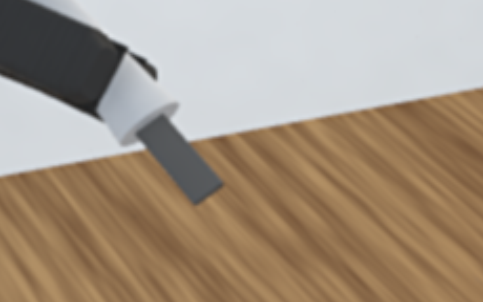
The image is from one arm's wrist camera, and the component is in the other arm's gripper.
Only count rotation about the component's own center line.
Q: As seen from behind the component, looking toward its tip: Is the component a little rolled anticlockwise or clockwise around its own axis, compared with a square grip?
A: anticlockwise
